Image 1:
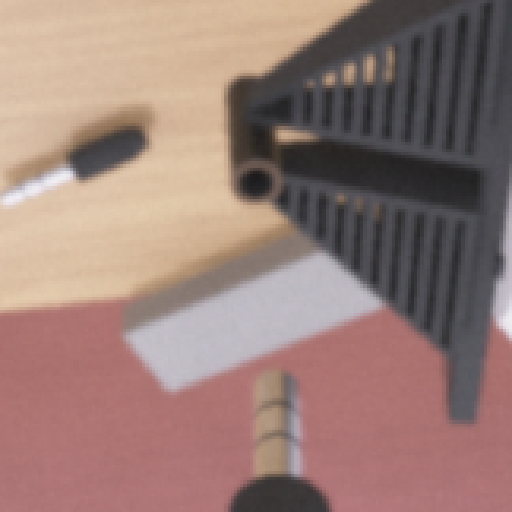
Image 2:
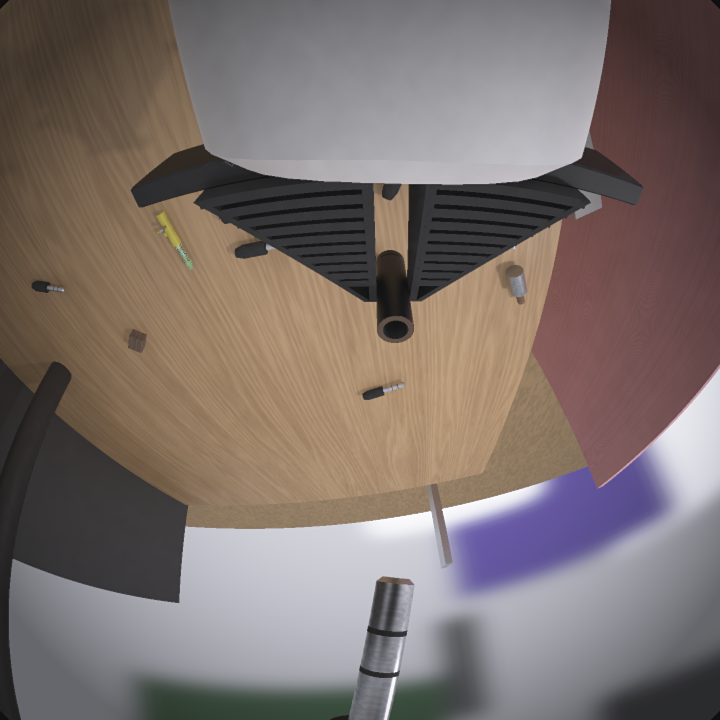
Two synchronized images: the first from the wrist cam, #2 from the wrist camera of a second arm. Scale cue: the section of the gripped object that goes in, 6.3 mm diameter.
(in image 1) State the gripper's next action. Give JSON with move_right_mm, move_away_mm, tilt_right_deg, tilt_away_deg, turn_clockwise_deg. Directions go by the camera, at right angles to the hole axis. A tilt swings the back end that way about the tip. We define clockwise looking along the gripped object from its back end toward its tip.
{"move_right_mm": -0.3, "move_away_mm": 1.5, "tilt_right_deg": 2, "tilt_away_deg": 8, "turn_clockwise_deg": 0}
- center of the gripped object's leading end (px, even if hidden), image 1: (276, 385)
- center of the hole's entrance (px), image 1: (256, 183)
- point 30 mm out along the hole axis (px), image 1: (265, 280)
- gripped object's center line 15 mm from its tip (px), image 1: (277, 445)
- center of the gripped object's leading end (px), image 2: (396, 577)
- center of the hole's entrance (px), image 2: (395, 329)
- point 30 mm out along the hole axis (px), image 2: (401, 434)
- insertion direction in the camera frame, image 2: [0.03, -0.75, 0.66]
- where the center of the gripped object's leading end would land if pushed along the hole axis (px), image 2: (389, 329)
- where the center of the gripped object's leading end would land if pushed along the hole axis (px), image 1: (257, 175)
